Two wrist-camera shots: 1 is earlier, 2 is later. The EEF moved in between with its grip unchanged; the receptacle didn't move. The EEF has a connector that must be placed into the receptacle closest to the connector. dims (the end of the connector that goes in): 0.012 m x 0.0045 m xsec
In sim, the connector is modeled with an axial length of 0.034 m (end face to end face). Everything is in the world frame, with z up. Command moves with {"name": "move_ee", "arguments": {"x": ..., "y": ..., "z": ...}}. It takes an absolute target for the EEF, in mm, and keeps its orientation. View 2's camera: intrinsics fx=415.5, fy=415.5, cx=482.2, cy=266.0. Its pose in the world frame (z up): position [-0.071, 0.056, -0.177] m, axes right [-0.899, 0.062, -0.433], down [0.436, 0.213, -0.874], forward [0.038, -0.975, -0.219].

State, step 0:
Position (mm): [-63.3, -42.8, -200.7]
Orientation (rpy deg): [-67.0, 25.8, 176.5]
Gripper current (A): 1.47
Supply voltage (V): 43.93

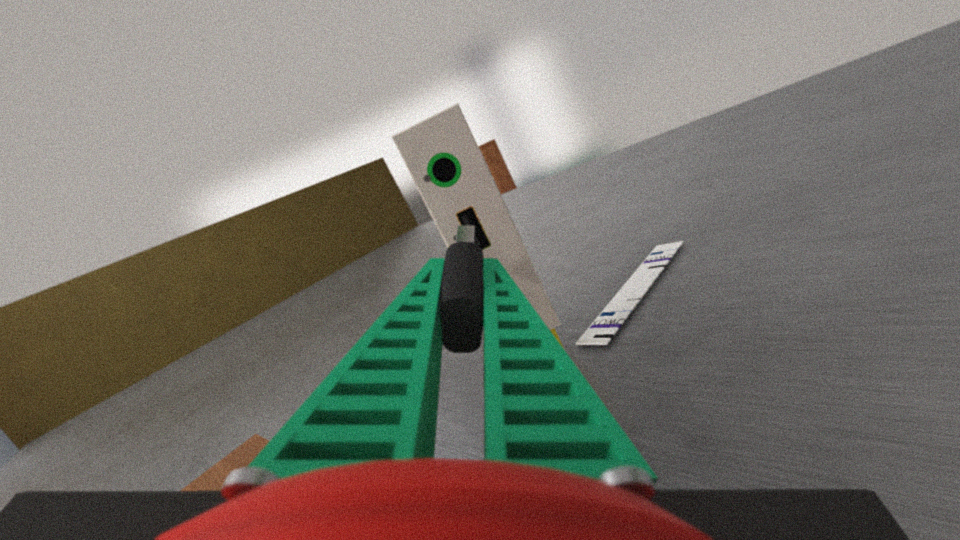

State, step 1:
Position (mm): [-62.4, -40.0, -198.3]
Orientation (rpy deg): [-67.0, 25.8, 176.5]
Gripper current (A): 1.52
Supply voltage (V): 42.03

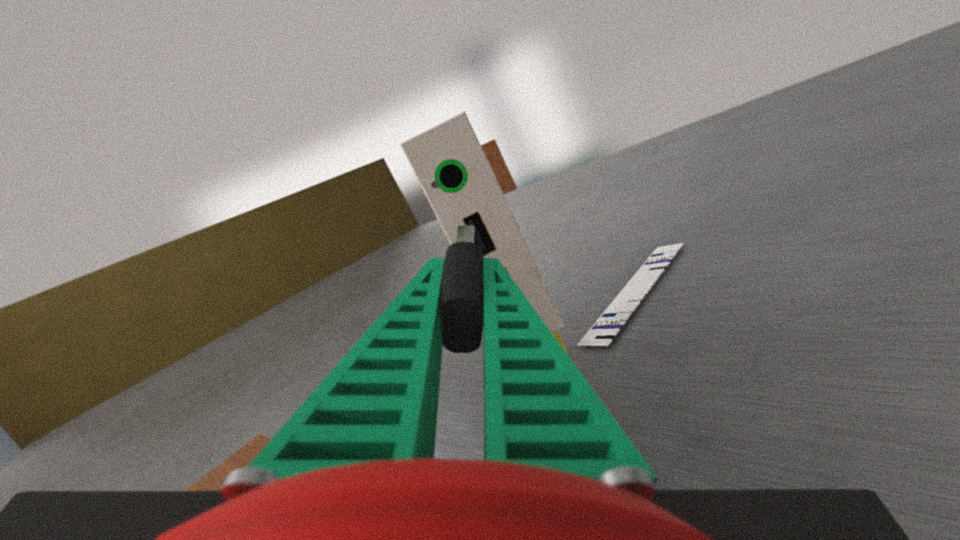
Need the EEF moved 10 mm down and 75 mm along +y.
{"name": "move_ee", "arguments": {"x": -62.4, "y": 35.0, "z": -208.3}}

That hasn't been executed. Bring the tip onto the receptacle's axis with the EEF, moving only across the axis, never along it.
{"name": "move_ee", "arguments": {"x": -66.8, "y": -40.0, "z": -198.9}}

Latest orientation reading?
[-67.0, 25.8, 176.5]
